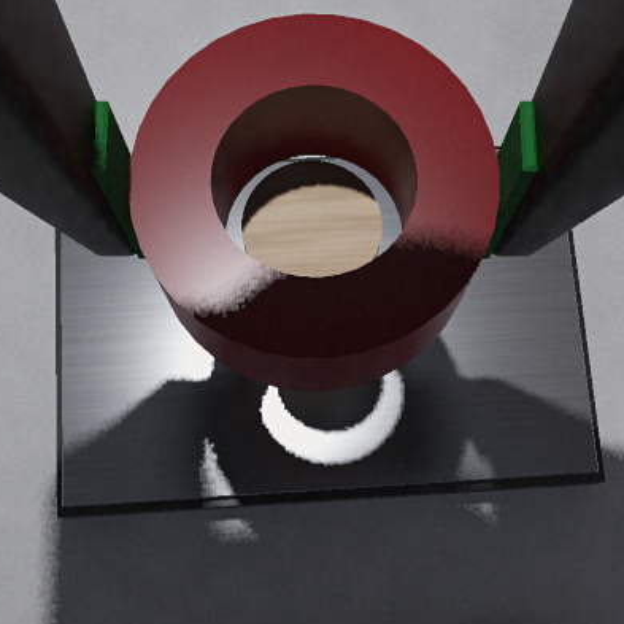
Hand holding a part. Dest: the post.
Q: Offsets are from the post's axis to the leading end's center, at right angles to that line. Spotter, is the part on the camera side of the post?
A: Yes
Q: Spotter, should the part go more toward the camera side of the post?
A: No
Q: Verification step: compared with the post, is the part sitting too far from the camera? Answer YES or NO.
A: NO
